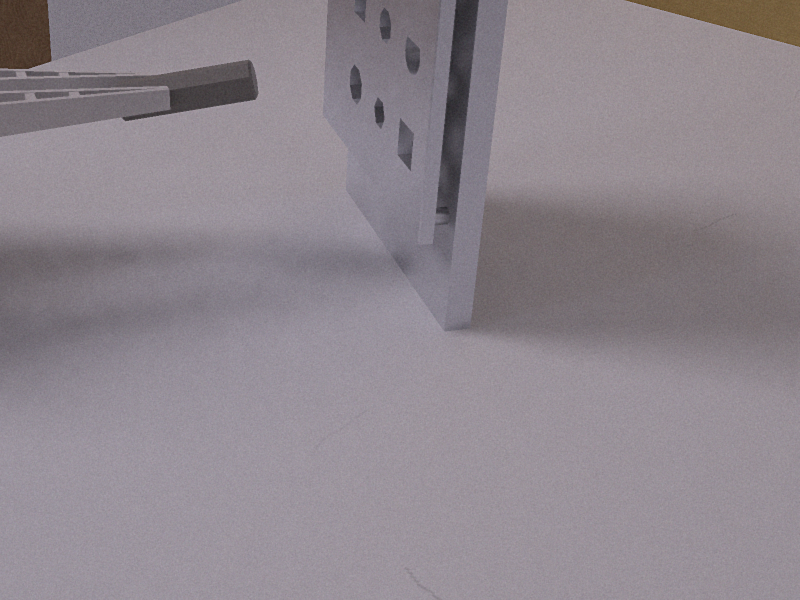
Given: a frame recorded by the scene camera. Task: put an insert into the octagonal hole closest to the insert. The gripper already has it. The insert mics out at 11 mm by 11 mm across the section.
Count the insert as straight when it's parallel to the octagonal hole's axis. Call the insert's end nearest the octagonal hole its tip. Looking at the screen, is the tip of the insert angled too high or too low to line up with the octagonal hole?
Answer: Too high

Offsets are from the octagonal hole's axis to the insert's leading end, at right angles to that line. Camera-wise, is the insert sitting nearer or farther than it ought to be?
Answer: nearer

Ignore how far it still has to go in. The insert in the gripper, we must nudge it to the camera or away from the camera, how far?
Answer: Away from the camera, 6.0 mm.

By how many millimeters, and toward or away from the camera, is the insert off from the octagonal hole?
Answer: 6.0 mm toward the camera.

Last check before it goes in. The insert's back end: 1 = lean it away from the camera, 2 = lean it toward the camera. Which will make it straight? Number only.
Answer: 2

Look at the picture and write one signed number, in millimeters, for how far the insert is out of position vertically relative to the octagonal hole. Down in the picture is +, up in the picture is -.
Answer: -3.4 mm

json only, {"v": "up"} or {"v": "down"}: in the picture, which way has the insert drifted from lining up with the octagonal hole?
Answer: {"v": "up"}

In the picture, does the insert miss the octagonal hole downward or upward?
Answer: It misses upward in the picture.
